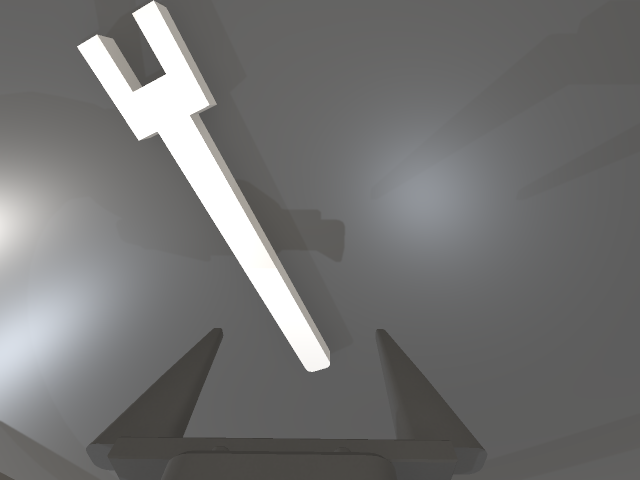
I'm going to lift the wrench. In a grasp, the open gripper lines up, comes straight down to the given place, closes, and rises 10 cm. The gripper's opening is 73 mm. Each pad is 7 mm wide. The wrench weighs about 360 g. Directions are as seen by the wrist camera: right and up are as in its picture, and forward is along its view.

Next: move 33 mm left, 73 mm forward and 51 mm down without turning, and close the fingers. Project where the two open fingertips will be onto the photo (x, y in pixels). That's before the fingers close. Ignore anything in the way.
(209, 371) and (310, 372)

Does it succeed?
No.

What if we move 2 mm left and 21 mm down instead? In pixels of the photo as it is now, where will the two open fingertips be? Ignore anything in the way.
(218, 376) and (370, 377)

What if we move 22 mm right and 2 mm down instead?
(269, 337) and (422, 338)

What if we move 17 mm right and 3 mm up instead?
(257, 326) and (410, 327)

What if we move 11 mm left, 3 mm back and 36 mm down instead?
(196, 411) and (352, 412)

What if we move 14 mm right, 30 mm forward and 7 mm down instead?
(264, 328) and (390, 329)
